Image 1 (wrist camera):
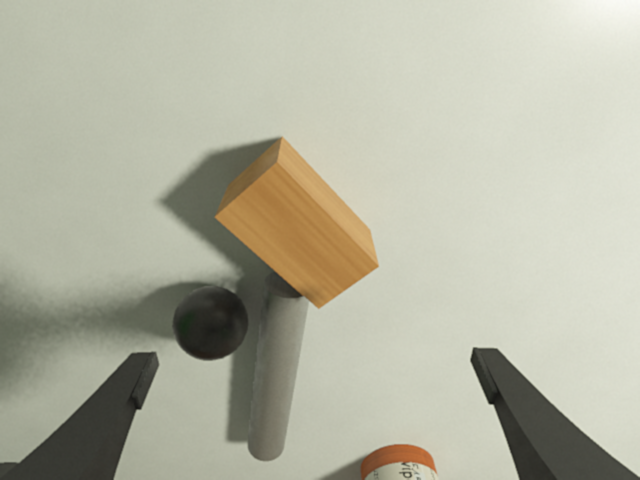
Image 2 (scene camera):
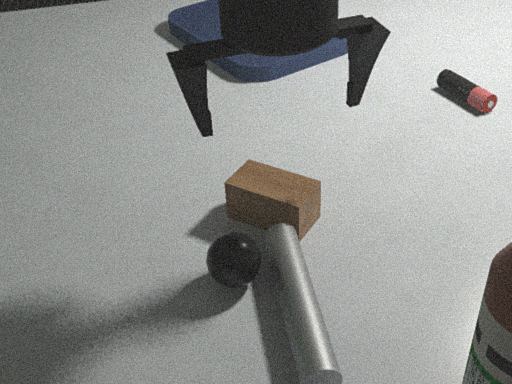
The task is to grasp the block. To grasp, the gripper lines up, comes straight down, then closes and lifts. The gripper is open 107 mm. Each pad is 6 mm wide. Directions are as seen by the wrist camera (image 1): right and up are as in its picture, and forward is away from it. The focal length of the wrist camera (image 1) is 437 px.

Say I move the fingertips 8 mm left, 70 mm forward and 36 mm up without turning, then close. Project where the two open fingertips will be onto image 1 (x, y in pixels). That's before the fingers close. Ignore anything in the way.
[194, 248] and [407, 246]

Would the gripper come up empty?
No

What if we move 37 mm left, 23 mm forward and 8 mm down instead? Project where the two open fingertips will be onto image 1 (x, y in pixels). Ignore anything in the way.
[84, 362] and [356, 358]

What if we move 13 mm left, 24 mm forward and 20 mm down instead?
[149, 392] and [418, 388]
